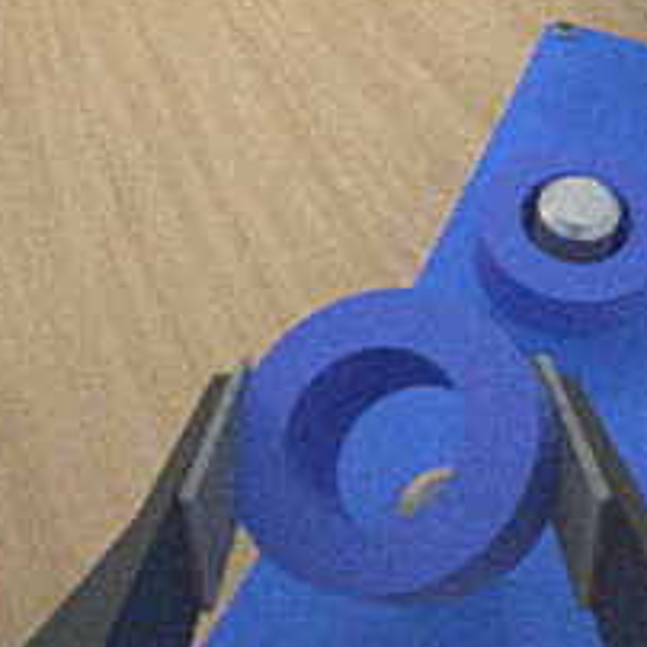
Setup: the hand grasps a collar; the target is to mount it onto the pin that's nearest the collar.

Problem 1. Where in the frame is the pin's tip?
(452, 510)

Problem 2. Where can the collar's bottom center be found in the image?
(416, 464)

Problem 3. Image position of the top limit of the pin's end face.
(451, 475)

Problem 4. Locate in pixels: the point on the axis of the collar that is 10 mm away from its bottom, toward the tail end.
(385, 443)

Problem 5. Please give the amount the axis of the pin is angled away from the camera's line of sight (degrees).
14

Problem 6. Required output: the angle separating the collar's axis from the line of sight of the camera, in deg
26

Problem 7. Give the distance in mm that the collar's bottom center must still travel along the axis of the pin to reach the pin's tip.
Hard to tell from nearly end-on: roughly 5 to 17 mm. A side view would settle it.

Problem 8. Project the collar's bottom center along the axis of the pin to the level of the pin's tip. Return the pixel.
(415, 493)

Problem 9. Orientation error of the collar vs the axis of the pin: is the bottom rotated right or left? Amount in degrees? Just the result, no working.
22° right

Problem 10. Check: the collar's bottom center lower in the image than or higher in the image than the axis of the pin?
Higher
